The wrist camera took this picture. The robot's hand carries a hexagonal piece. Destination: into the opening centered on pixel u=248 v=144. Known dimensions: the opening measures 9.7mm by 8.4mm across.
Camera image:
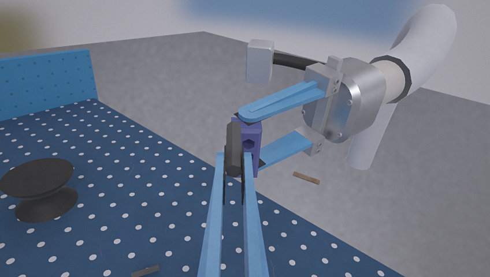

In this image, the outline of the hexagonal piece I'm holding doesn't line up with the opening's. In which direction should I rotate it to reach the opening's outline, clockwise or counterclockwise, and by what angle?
Clockwise, 13°.

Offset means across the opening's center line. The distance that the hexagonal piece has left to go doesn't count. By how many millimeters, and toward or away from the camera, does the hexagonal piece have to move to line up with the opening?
32.3 mm away from the camera.

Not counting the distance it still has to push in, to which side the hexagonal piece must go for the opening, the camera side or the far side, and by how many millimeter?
To the far side, 32.3 mm.

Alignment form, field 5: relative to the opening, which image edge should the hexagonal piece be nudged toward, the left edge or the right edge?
Right edge

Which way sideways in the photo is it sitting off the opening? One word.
left

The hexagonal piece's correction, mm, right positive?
8.6 mm
